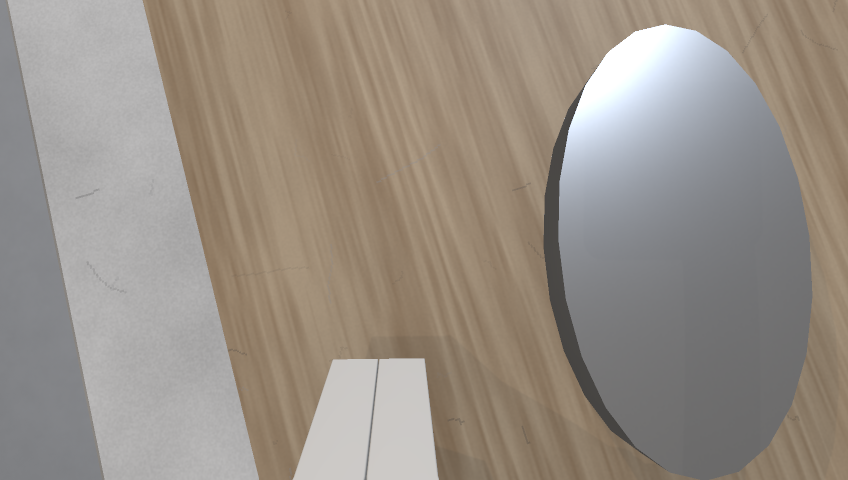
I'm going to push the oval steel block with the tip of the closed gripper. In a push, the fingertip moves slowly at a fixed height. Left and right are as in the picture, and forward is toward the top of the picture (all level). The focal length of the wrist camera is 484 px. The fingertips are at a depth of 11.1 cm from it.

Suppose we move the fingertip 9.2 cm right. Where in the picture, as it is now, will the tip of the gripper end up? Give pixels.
[784, 400]

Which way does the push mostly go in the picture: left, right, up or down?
right

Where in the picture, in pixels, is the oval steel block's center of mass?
[668, 241]

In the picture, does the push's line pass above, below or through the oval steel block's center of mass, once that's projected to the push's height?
Below it

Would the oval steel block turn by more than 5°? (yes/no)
yes
